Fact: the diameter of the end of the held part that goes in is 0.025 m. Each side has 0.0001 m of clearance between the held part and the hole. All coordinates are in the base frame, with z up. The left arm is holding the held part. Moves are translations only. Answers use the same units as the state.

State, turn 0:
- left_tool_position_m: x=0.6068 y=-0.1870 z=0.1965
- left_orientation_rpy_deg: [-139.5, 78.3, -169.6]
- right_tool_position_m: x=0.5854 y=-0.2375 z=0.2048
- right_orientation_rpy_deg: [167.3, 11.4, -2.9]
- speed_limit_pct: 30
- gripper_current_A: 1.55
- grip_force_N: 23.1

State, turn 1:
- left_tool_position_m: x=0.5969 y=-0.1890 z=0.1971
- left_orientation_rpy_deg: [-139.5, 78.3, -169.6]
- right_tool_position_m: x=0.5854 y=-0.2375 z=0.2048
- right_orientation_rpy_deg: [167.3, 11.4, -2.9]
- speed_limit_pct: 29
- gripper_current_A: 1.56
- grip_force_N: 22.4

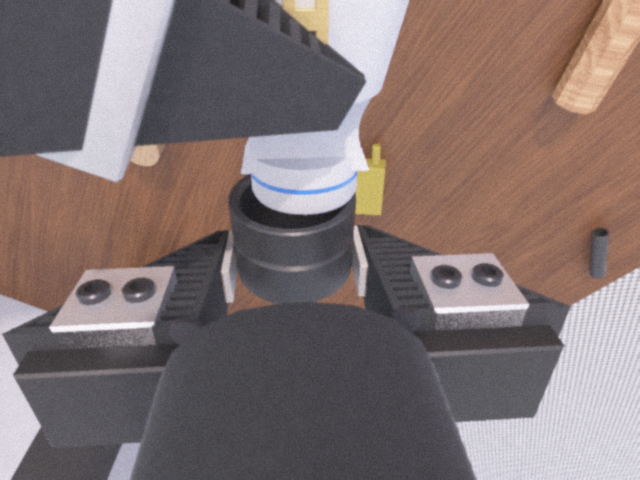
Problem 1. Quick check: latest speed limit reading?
29%

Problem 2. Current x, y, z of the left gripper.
x=0.5969 y=-0.1890 z=0.1971
